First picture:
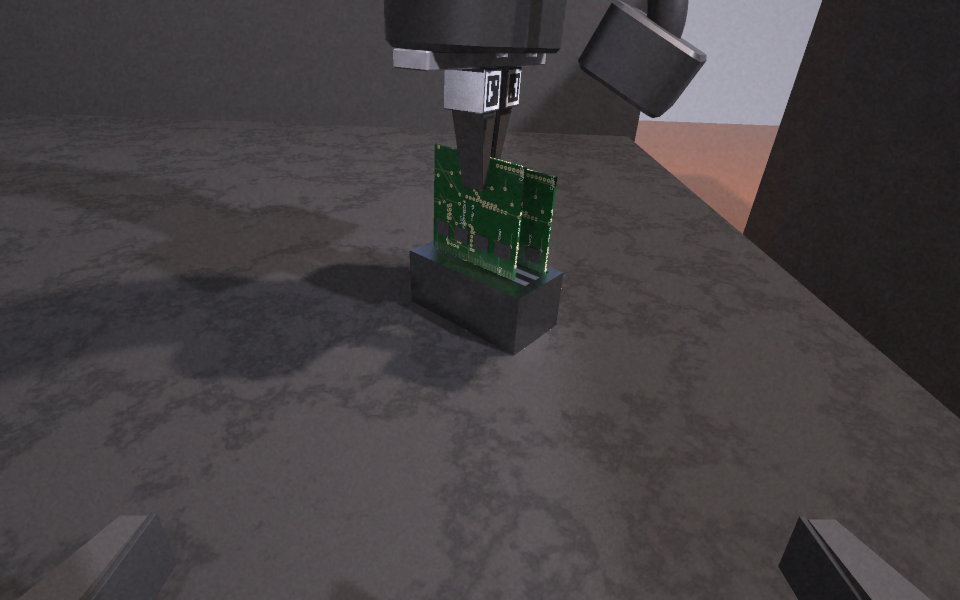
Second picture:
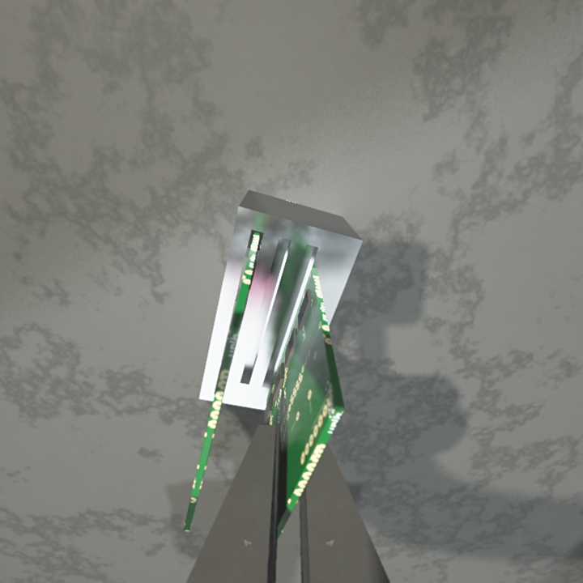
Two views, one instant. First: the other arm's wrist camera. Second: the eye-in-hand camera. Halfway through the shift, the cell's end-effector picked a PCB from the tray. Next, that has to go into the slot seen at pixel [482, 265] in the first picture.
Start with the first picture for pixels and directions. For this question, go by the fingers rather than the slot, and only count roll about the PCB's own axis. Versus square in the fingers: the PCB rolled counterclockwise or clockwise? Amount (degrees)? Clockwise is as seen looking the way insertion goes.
Clockwise, 16°
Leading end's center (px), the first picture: (471, 262)
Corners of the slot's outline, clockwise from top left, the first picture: (439, 249), (444, 247), (529, 283), (525, 285)
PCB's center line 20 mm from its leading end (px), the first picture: (473, 227)
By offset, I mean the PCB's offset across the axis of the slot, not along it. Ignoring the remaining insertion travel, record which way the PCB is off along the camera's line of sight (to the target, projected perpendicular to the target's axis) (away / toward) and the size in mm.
Away, 2 mm
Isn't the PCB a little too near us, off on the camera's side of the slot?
No
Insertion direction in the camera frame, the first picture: [-0.04, 0.86, 0.52]
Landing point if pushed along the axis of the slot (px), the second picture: (288, 339)
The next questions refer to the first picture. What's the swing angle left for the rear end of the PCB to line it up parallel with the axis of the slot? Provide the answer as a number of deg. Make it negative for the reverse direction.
1
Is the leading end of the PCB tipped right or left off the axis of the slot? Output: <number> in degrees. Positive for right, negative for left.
-1
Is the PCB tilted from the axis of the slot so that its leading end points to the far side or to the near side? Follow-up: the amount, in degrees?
Near side, 2°
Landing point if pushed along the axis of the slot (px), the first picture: (471, 263)
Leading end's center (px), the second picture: (288, 340)
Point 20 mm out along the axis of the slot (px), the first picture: (483, 230)
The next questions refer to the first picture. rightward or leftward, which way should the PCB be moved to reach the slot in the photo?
rightward
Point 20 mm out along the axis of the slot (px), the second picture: (288, 362)
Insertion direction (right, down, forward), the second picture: [-0.04, -0.45, 0.89]
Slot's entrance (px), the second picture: (286, 325)
